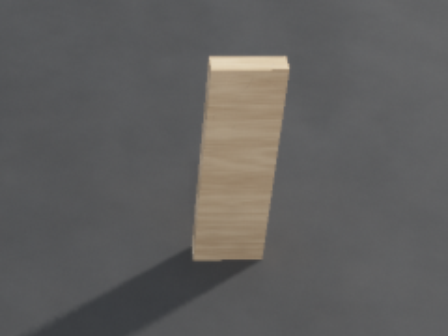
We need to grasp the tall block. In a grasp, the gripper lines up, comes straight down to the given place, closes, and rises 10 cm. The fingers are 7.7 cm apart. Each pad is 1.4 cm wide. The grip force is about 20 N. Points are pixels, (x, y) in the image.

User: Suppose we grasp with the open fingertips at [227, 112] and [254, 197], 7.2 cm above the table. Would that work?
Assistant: Yes
